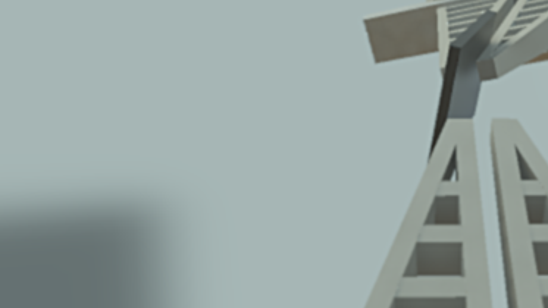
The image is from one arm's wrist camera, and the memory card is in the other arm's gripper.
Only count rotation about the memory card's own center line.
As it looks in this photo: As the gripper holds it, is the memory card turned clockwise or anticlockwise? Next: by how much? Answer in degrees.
clockwise, 24°
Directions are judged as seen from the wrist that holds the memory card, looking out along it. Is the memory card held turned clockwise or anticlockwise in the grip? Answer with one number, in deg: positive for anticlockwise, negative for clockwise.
+24
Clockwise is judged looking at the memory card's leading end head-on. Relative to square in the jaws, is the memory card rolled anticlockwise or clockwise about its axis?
clockwise
